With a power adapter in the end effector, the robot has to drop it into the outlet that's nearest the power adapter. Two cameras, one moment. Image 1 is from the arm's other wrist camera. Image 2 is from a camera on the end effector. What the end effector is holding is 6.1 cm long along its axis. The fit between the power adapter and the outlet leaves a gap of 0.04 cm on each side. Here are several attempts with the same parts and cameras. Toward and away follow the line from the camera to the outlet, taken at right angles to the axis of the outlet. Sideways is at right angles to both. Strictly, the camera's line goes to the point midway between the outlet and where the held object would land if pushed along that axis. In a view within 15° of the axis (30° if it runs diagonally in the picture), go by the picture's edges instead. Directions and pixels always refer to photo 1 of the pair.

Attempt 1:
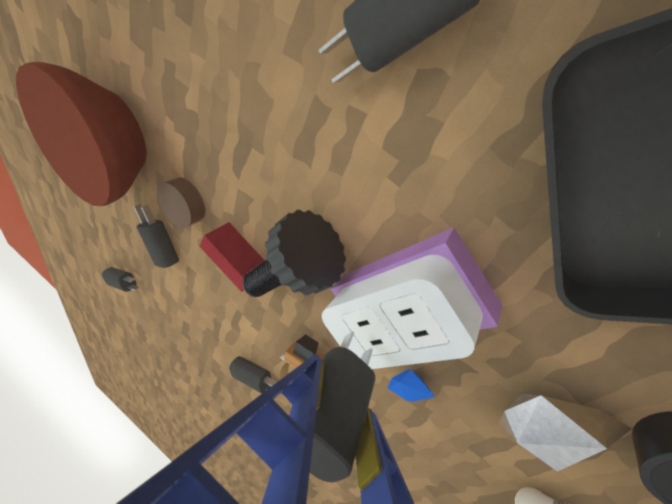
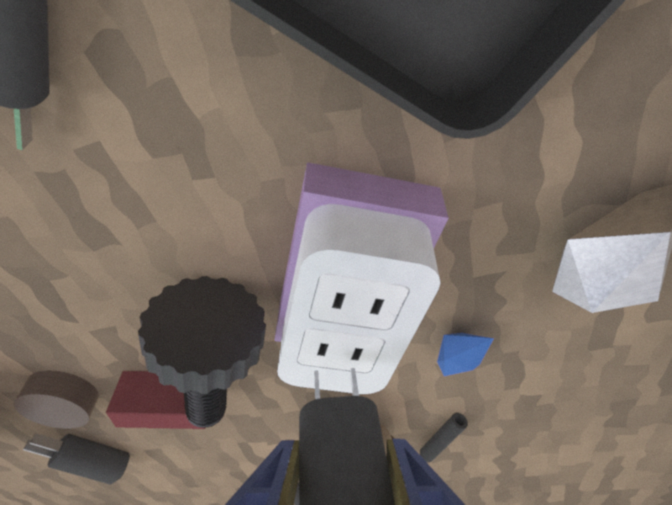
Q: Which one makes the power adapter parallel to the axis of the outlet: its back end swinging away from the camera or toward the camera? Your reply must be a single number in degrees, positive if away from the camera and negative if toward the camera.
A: 11
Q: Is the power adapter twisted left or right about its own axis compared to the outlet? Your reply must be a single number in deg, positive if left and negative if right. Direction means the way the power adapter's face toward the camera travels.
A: 13
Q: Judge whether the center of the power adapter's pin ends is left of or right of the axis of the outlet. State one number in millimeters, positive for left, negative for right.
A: 1.9
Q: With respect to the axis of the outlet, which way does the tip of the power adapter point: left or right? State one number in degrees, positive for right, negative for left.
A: -9
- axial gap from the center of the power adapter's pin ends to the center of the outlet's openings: 8.9 mm

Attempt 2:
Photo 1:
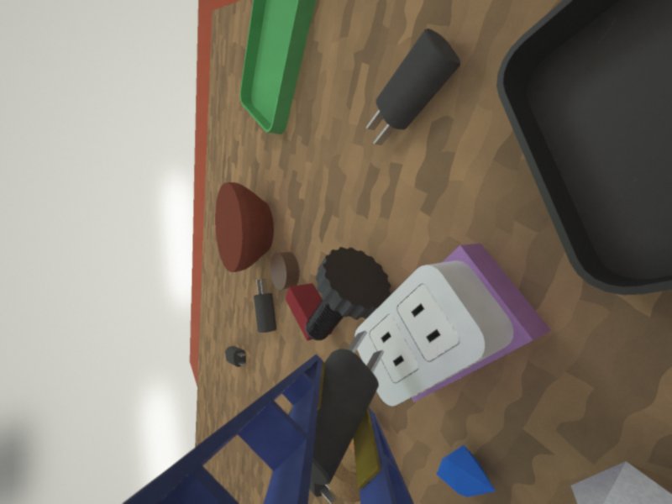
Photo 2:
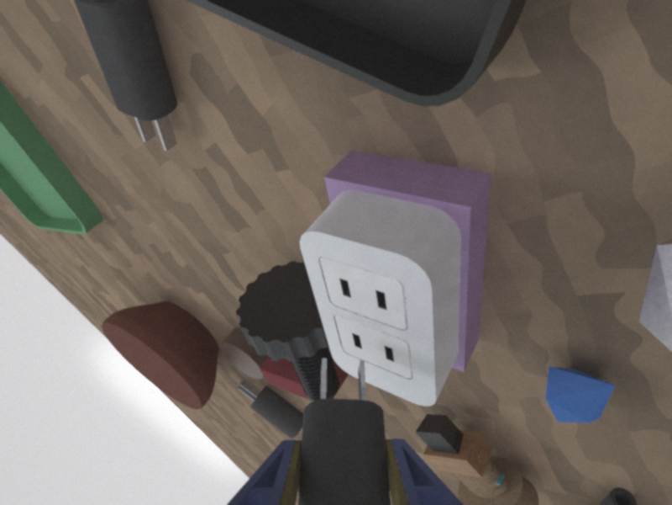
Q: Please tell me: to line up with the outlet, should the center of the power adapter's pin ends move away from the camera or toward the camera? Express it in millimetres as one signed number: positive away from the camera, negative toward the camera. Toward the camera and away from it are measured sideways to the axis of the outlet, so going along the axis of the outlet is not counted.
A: -1.3
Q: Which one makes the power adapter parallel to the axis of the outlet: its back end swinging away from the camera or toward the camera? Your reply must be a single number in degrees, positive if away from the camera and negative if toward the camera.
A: 7
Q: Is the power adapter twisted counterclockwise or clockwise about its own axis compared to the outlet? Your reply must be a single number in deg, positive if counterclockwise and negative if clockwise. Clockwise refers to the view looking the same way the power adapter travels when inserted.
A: -15
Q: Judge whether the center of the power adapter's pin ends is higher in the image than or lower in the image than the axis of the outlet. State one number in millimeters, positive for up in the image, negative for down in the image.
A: 6.1
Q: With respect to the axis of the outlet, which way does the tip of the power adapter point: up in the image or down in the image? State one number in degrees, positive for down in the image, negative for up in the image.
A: -31
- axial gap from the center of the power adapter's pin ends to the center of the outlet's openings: 10.3 mm

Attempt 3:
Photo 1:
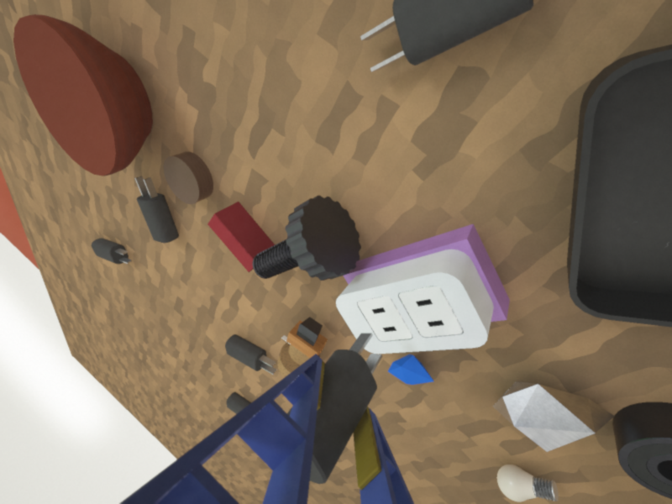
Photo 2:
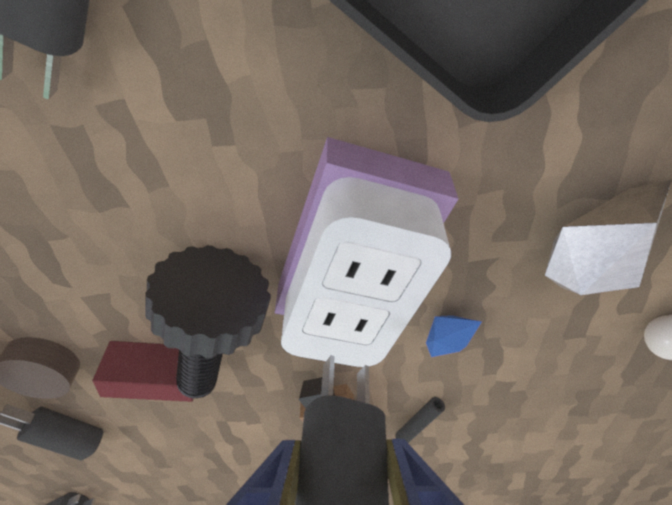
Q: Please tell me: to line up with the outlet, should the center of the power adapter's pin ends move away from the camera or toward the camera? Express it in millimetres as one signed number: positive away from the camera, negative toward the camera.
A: 2.9
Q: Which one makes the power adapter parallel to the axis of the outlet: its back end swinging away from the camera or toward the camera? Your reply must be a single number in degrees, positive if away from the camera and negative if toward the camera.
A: 1
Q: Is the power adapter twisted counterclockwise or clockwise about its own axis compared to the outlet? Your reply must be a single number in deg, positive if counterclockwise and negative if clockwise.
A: -6
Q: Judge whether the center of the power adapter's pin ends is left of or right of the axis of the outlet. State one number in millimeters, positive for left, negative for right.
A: -1.0
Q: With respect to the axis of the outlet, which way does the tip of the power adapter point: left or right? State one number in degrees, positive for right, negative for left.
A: 2
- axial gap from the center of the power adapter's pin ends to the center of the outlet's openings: 20.4 mm
